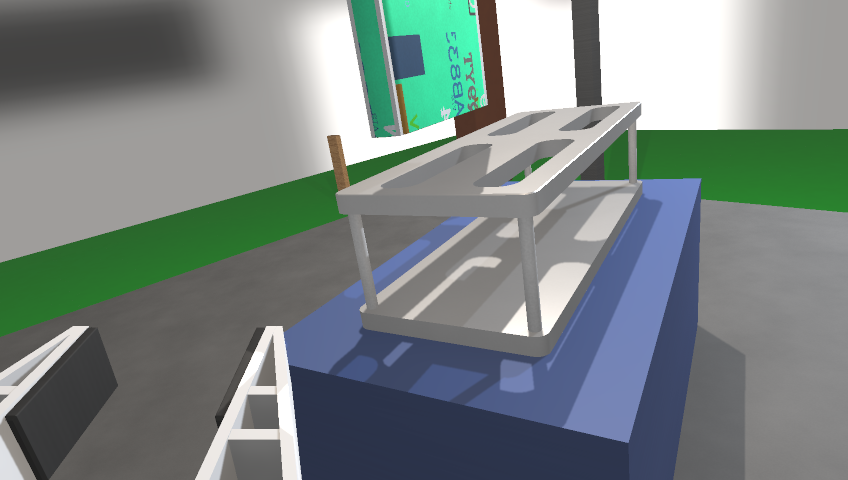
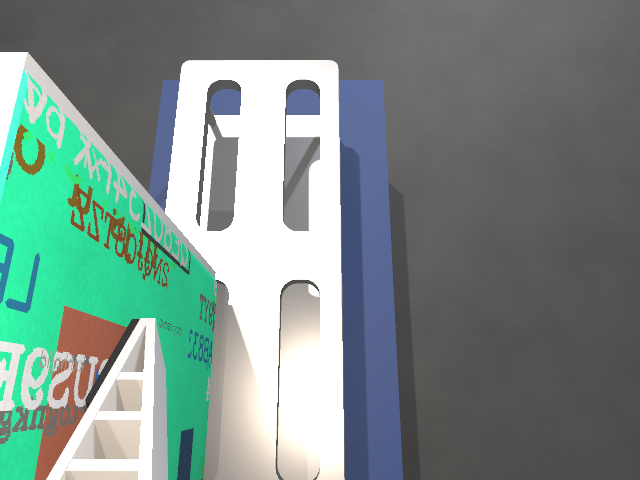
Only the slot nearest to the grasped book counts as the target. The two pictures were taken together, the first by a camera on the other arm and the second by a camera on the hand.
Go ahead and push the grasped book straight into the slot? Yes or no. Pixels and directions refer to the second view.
Yes. It's lined up and straight, so push it straight in.
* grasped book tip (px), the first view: (436, 119)
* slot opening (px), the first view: (442, 162)
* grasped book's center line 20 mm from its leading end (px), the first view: (429, 71)
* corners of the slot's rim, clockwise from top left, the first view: (373, 188), (465, 144), (497, 143), (411, 187)
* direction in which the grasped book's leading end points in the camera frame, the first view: [0.15, 0.94, 0.32]
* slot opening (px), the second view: (202, 376)
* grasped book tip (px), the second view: (190, 375)
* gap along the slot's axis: 1.92 cm
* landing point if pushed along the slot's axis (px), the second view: (202, 377)
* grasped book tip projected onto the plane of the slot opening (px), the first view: (442, 163)
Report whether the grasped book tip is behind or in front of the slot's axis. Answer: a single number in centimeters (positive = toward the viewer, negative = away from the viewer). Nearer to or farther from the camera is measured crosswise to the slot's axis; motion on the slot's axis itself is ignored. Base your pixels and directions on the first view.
+0.03
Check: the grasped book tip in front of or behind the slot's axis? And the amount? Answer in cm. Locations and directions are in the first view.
in front, 0.03 cm
